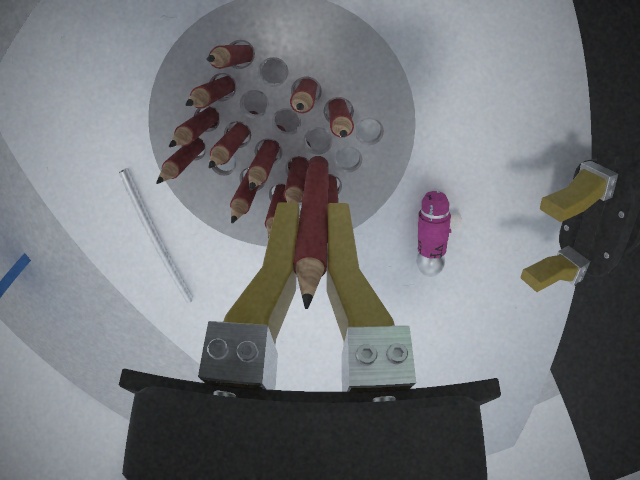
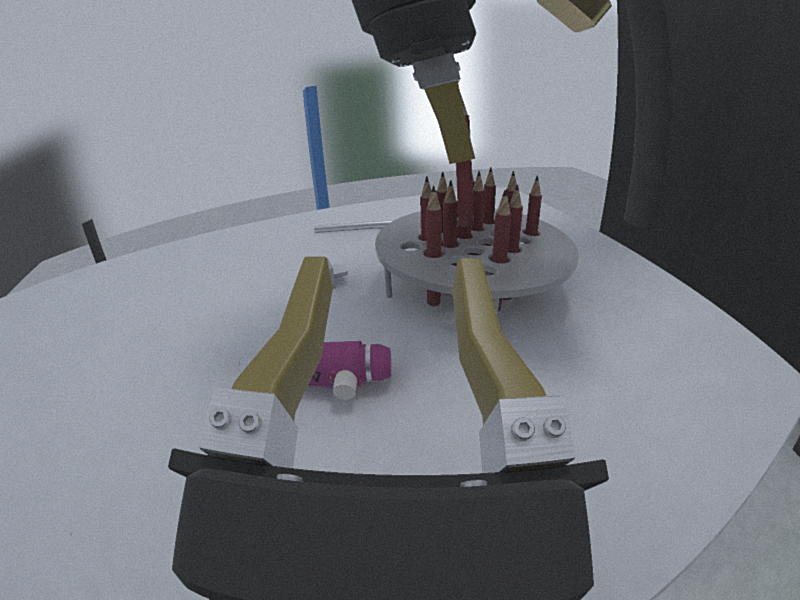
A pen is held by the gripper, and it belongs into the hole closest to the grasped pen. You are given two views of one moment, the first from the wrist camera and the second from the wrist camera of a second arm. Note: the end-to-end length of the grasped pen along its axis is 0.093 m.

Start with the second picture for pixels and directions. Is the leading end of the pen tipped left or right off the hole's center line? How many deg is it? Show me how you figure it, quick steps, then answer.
Leading end at x=465, y=225
30 mm back along its center line: x=464, y=184
If it were straight, that would be at x=466, y=184
The difference has a component of 2.4 px left
At about 1.47 px/mm, that's 2.4 / 1.47 = 1.6 mm
Its rear end leans asin(1.6 / 30) = 3° that way, so its leading end points right
So: right, 3°
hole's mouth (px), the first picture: x=318, y=141
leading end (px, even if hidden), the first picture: x=318, y=164
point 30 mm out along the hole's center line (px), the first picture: x=316, y=159
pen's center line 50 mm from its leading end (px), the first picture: x=313, y=218
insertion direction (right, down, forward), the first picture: [0.01, -0.59, 0.81]
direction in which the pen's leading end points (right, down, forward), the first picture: [0.03, -0.63, 0.78]
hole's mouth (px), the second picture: x=473, y=250
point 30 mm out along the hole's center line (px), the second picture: x=475, y=211
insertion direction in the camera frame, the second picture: [0.04, 0.84, 0.54]
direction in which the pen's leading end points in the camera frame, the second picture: [0.09, 0.85, 0.52]
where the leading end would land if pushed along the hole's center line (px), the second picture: x=464, y=250
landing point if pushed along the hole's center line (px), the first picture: x=318, y=152
